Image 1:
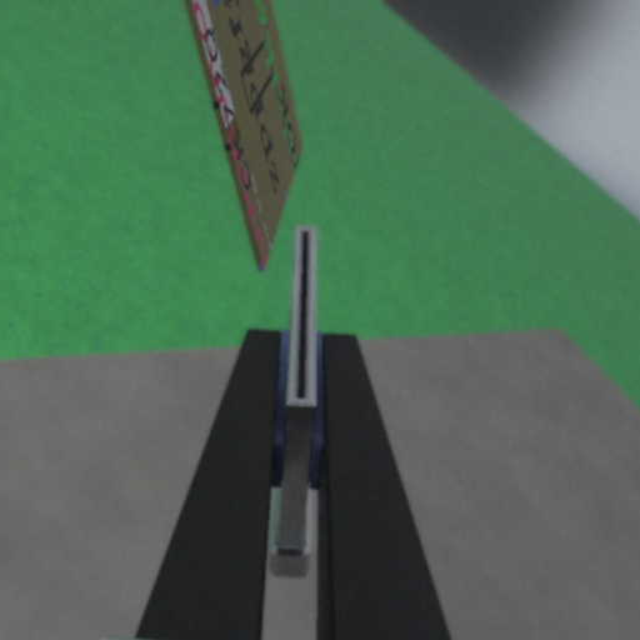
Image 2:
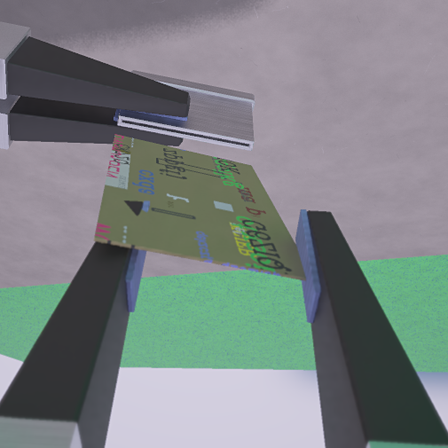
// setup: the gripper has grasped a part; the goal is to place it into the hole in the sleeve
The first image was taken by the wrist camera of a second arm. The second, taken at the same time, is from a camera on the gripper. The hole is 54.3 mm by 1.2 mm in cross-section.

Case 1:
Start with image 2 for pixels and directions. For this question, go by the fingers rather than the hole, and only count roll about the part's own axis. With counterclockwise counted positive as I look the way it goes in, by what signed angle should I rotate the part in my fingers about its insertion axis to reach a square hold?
13°

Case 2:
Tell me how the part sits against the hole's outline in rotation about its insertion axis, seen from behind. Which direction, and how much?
Clockwise, 5 degrees

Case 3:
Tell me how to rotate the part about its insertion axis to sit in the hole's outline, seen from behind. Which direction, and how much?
Counterclockwise, 5 degrees

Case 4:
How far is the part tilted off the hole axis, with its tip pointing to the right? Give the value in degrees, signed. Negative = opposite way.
-6

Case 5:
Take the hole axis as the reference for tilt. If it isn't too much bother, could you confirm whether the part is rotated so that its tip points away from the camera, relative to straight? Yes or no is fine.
Yes

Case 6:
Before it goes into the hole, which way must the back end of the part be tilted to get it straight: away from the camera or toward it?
The back end must be tilted 15° away from the camera.

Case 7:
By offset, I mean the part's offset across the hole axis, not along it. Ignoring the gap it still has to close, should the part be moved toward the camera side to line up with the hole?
No

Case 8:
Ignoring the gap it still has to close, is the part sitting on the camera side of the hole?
Yes

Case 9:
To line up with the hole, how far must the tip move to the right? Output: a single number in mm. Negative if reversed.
-0.4
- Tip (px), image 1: (284, 198)
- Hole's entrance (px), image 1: (304, 299)
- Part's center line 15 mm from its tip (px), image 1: (264, 112)
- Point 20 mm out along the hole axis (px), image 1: (310, 203)
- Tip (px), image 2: (184, 151)
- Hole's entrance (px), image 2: (185, 134)
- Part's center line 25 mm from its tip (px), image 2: (189, 173)
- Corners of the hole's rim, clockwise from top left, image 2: (124, 120), (246, 144), (246, 146), (124, 123)
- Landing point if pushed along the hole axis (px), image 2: (188, 124)
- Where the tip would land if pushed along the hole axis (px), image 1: (280, 297)
